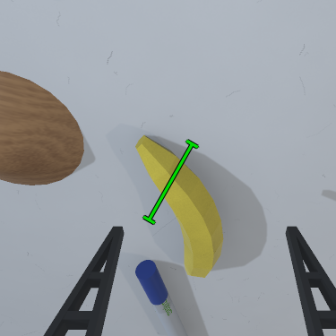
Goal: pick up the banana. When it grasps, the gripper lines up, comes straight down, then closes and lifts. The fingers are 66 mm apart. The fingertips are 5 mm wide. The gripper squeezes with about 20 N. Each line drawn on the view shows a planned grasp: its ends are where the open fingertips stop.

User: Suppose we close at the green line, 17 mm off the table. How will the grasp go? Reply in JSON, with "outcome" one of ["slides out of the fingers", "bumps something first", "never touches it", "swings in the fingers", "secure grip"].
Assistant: {"outcome": "slides out of the fingers"}
